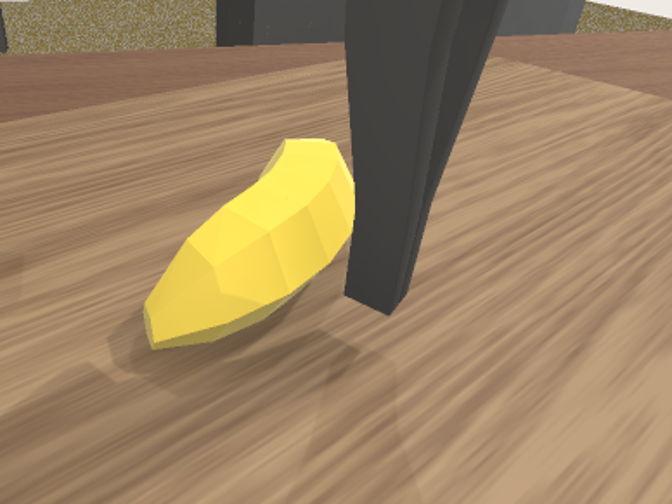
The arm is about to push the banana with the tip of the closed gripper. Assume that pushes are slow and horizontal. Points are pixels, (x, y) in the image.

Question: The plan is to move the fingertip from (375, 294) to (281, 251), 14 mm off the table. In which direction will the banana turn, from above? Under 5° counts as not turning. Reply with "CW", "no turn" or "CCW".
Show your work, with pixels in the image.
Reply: In the image, it goes mostly left.
The center of mass is at (281, 218).
The push's line passes below the center of mass.
Pushing left, below the center of mass, turns it clockwise.
Answer: CW
